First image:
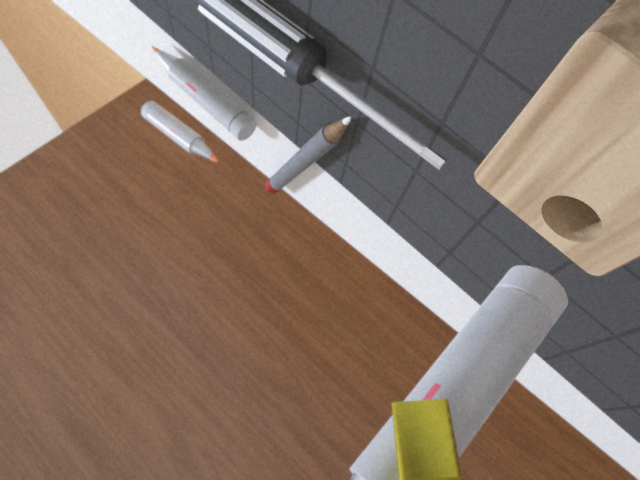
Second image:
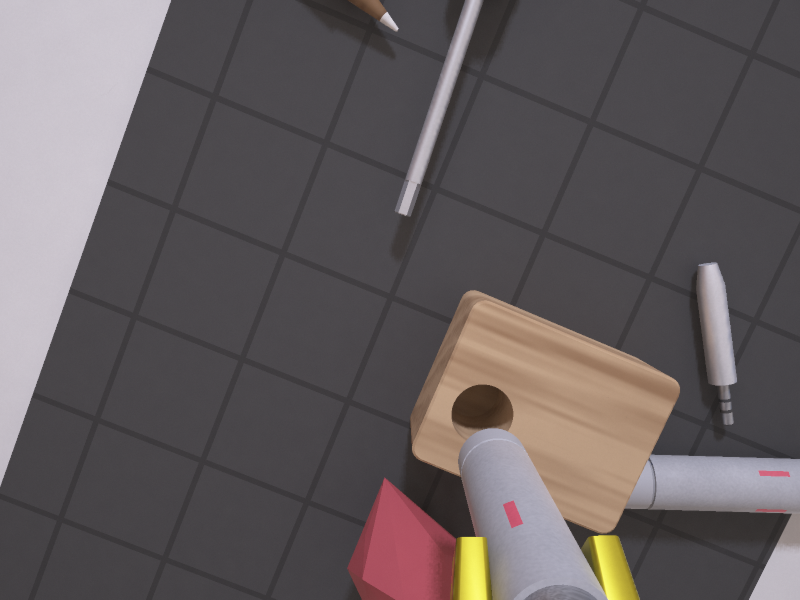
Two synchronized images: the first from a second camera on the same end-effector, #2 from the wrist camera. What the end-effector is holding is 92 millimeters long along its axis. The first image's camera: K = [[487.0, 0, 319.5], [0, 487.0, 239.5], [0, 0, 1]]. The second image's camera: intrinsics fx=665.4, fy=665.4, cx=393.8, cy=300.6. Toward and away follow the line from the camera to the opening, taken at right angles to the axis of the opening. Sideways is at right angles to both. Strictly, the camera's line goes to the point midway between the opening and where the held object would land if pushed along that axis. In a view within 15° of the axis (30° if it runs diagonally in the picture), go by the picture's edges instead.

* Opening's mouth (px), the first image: (570, 219)
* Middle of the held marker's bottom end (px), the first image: (538, 286)
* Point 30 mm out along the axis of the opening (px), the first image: (513, 291)
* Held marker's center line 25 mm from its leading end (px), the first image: (486, 355)
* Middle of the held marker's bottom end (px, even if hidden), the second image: (491, 459)
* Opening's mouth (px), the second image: (482, 414)
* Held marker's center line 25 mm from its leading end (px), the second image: (509, 504)
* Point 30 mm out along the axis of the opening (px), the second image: (498, 451)
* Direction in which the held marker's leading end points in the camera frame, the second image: [0.00, -0.13, 0.99]
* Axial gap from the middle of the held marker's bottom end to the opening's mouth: 24.5 mm
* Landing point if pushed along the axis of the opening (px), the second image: (479, 428)
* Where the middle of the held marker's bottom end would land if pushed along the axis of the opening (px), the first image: (583, 227)
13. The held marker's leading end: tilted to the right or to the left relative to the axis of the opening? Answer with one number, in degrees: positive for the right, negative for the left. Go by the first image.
0
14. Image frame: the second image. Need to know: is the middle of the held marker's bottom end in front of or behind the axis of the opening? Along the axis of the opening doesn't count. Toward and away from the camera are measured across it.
Behind
